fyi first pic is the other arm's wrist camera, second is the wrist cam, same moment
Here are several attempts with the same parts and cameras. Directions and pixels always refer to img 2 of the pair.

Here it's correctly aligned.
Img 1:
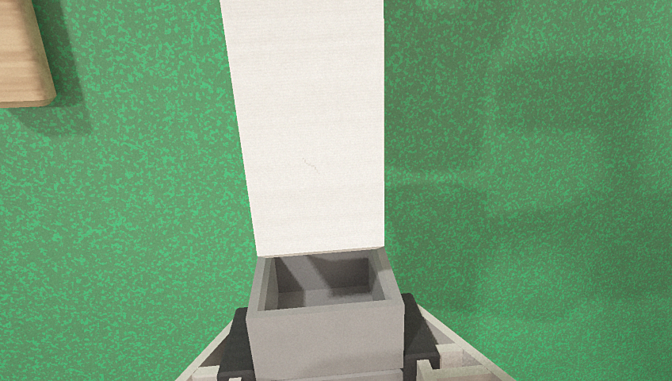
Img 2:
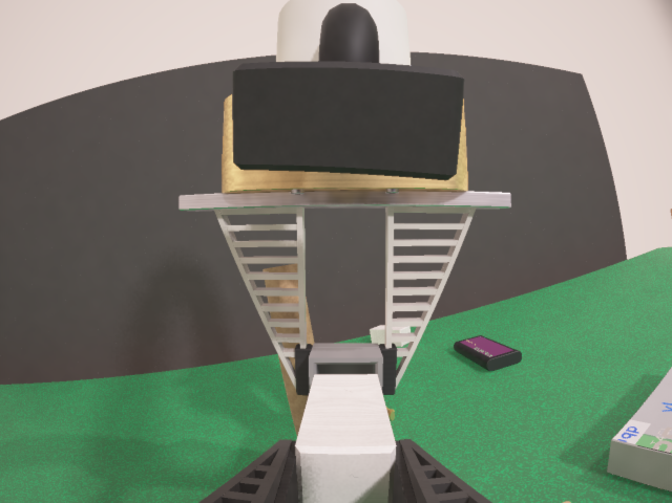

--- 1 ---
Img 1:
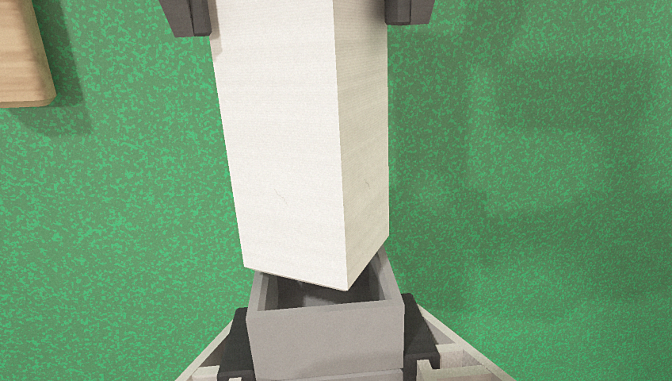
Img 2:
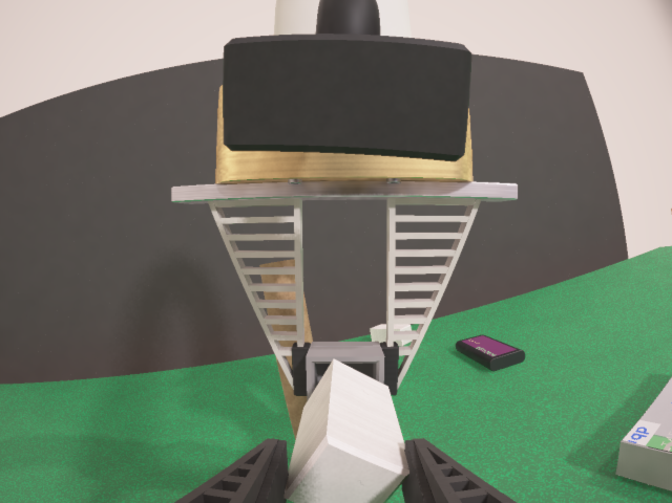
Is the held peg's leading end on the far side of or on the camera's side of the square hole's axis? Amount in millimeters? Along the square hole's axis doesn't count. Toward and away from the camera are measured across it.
0.2 mm to the far side
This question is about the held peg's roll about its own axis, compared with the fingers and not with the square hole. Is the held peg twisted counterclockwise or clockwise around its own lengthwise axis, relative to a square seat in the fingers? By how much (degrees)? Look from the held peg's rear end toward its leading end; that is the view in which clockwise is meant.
30° clockwise
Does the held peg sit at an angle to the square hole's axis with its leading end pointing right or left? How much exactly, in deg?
0°
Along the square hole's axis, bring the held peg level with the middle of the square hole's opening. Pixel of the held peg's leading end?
x=345, y=393

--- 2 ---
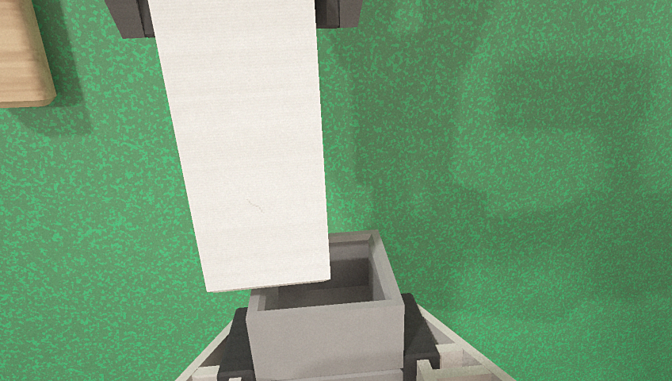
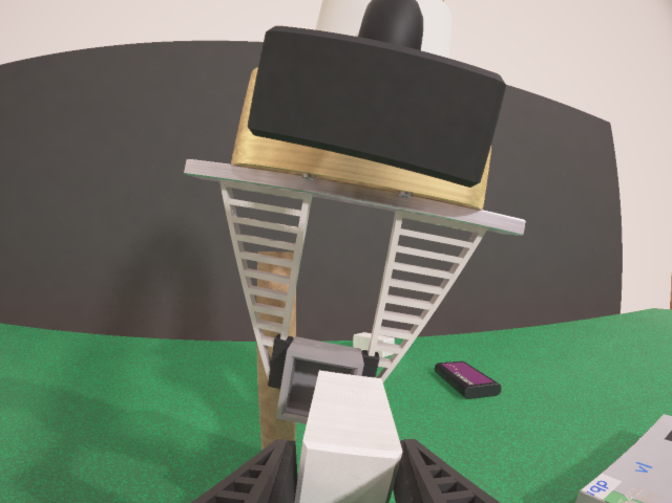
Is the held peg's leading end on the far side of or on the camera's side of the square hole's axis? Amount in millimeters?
1.5 mm to the far side
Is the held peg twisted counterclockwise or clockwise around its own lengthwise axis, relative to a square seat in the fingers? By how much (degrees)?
8° clockwise
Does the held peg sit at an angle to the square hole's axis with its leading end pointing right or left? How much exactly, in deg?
0°
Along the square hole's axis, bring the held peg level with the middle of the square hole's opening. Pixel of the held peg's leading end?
x=345, y=398

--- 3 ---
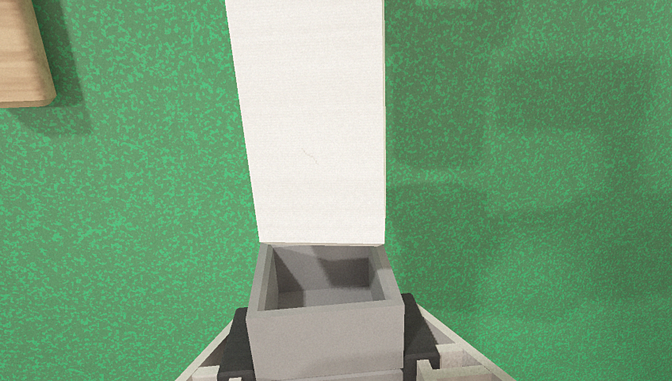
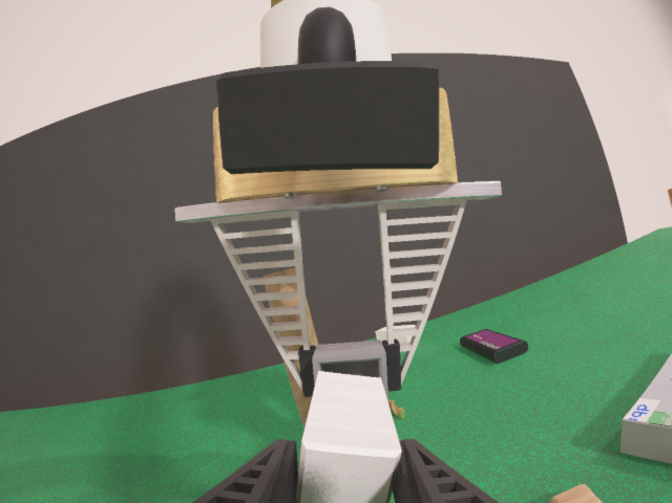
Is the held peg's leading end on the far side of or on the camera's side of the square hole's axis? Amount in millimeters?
0.7 mm to the far side
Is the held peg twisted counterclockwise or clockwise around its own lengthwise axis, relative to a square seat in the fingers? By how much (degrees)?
7° clockwise
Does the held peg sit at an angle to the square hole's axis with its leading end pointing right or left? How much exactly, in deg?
0°
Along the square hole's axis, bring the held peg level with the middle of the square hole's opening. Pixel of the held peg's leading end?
x=346, y=391

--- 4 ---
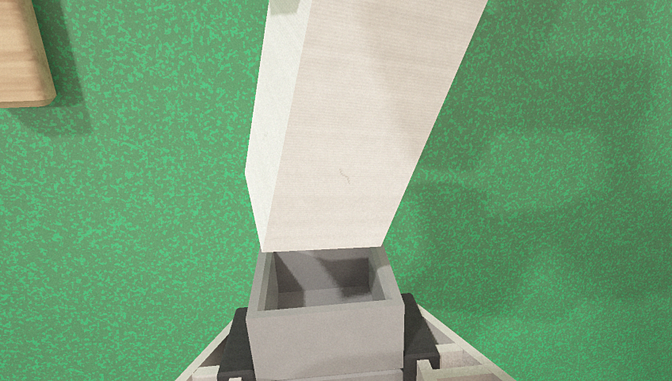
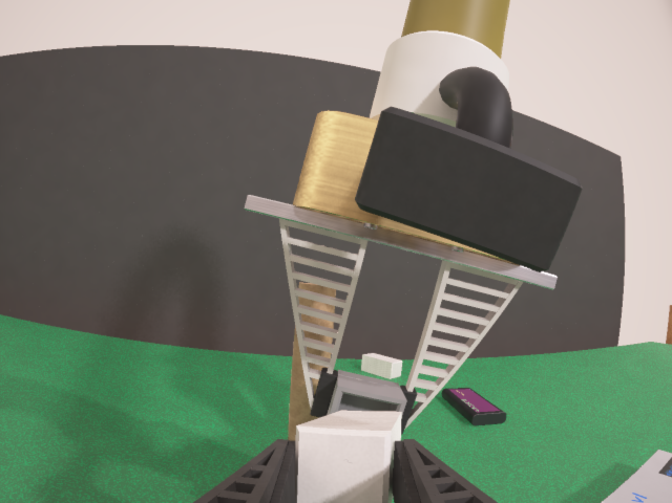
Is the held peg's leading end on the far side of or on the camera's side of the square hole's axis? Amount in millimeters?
0.6 mm to the far side
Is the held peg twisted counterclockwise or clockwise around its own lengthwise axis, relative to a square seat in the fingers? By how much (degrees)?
2° clockwise
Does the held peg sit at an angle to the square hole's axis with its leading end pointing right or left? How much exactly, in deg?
9° right
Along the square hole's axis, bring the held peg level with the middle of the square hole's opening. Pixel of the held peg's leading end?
x=368, y=425
